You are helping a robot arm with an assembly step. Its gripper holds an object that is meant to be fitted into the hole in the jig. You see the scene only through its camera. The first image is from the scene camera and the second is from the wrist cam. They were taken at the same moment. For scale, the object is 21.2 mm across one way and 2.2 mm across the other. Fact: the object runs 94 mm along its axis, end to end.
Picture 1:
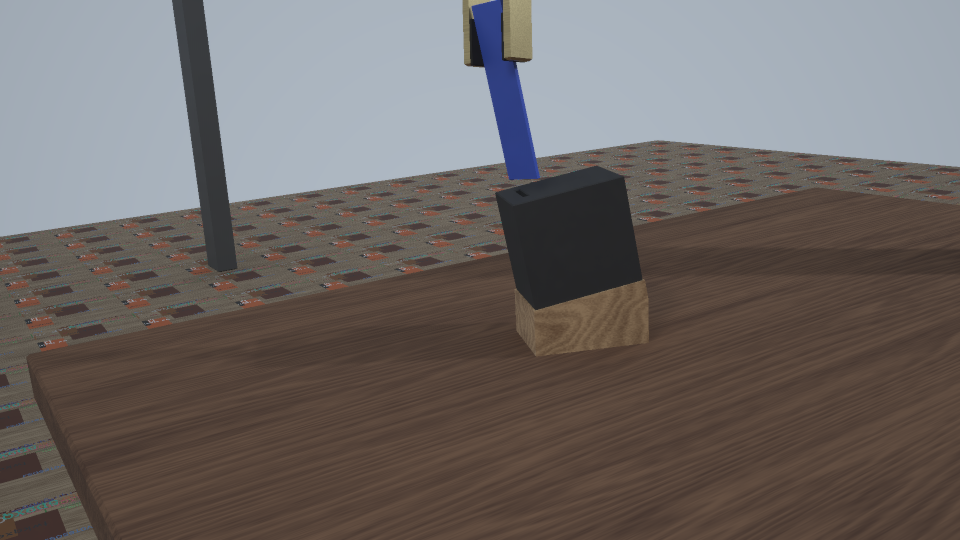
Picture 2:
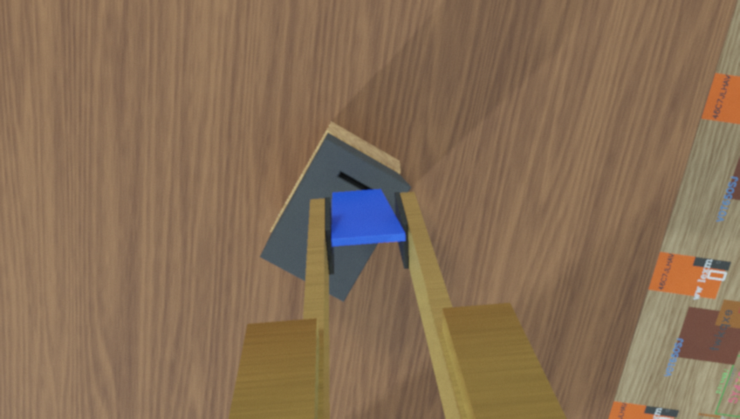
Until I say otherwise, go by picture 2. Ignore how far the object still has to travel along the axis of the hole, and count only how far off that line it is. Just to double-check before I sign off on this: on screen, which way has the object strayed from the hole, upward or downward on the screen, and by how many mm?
Downward, 2 mm
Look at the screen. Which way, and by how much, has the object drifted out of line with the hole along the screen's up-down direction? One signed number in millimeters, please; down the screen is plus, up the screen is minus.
+2 mm
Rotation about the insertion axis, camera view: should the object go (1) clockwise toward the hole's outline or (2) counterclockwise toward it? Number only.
1
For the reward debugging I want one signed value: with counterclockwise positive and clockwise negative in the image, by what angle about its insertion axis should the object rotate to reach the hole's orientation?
-34°
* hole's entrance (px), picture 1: (521, 192)
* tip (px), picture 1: (524, 179)
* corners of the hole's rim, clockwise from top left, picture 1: (514, 190), (519, 189), (529, 195), (523, 196)
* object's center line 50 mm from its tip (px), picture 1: (505, 87)
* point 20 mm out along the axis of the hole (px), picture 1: (514, 157)
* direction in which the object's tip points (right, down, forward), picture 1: [0.22, 0.93, 0.28]
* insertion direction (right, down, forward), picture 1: [0.22, 0.93, 0.28]
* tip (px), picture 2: (356, 193)
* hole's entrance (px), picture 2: (360, 185)
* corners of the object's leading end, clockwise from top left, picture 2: (332, 192), (380, 189), (380, 194), (332, 197)
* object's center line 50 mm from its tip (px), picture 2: (361, 213)
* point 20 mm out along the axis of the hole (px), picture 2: (362, 192)
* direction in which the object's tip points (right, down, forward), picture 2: [-0.06, -0.17, 0.98]
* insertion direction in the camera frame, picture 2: [-0.06, -0.17, 0.98]
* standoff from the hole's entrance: 0.007 m
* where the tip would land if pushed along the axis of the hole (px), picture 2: (356, 191)
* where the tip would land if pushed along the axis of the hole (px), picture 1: (527, 191)
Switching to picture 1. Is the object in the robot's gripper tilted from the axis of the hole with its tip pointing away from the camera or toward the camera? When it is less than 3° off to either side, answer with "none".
none
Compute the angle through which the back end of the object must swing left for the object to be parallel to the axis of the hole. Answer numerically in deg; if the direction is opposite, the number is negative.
0
